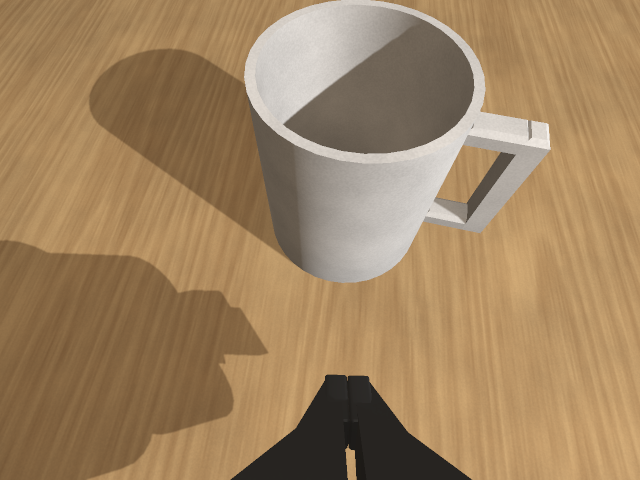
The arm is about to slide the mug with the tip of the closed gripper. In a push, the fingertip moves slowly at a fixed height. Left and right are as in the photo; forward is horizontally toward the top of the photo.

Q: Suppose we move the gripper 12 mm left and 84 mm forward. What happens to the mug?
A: It slides, and turns clockwise by about 25° (seen from above).
